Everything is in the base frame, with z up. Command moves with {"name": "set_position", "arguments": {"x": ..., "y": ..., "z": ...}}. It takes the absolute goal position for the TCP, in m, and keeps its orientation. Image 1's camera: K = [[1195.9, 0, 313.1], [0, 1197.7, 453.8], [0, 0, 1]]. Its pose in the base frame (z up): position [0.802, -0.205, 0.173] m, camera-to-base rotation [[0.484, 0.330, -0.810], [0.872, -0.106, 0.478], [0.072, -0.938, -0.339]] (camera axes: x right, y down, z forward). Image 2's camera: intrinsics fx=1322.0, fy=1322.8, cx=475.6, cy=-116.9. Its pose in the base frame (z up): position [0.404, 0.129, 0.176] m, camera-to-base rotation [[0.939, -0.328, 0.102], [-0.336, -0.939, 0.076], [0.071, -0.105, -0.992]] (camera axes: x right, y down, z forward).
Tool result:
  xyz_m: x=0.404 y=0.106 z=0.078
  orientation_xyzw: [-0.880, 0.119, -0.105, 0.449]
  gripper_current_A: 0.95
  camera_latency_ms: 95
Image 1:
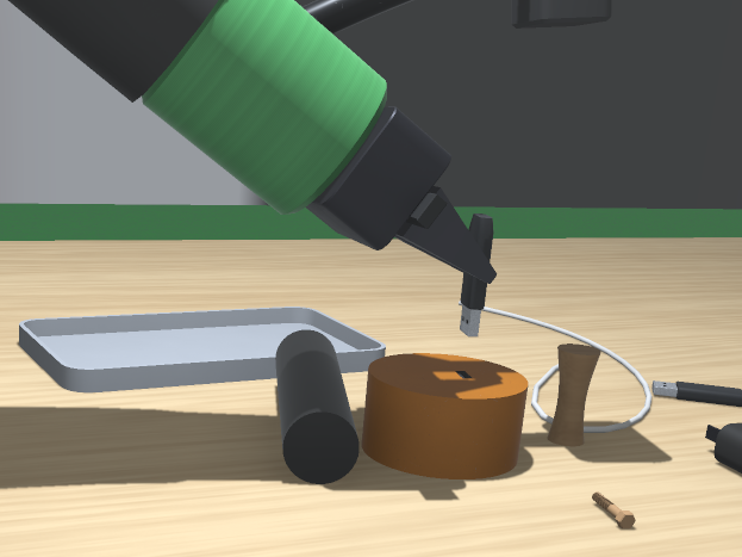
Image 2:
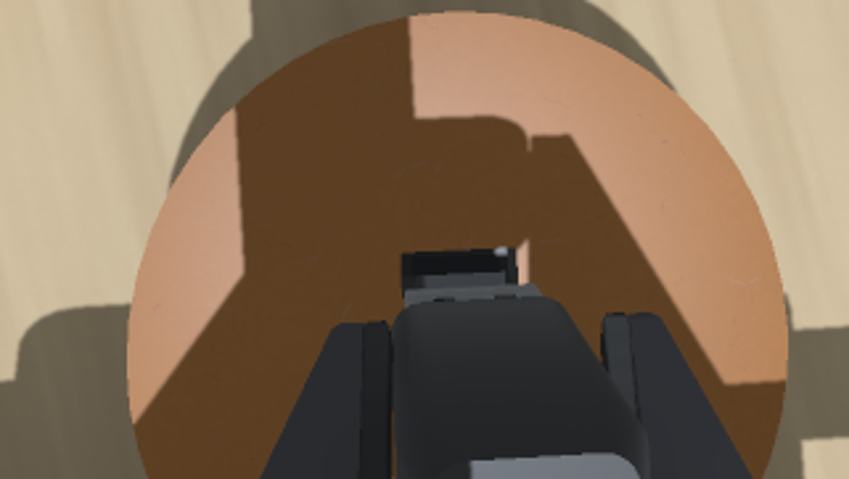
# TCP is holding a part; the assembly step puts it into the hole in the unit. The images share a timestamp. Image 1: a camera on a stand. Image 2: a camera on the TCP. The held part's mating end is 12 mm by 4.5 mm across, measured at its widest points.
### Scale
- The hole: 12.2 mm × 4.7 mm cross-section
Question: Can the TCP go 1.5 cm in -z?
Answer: {"name": "set_position", "arguments": {"x": 0.404, "y": 0.106, "z": 0.063}}
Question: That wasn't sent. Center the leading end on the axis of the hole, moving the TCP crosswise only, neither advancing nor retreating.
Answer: {"name": "set_position", "arguments": {"x": 0.404, "y": 0.106, "z": 0.078}}
